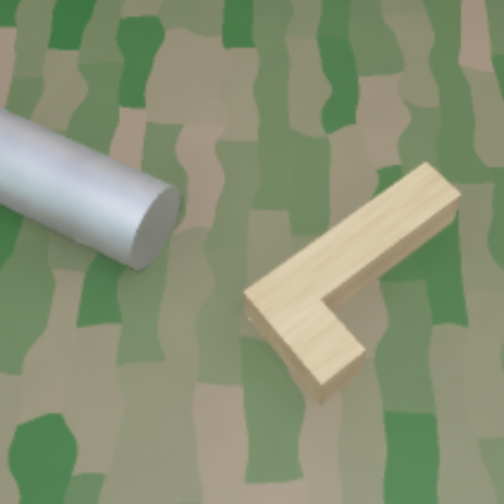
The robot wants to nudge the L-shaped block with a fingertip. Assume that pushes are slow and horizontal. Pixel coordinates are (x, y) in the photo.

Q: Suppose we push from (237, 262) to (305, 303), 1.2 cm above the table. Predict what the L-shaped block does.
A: It slides, and turns counterclockwise by about 20° (seen from above).
